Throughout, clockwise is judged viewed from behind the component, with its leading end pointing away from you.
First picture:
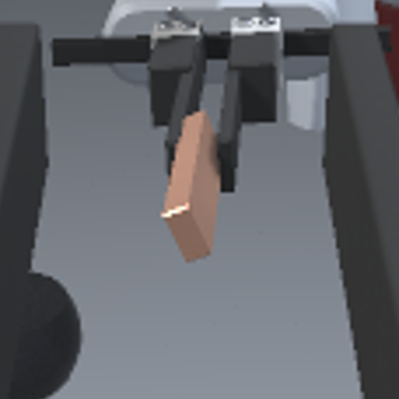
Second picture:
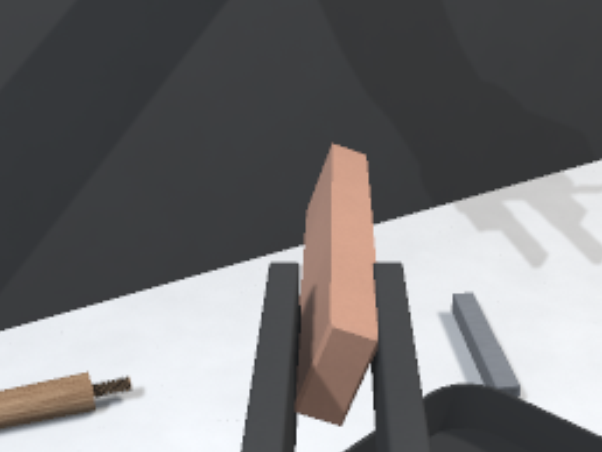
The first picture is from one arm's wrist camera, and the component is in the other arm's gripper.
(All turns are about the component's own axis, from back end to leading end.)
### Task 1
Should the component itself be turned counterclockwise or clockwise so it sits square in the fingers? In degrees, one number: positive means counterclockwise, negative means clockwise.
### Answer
+20
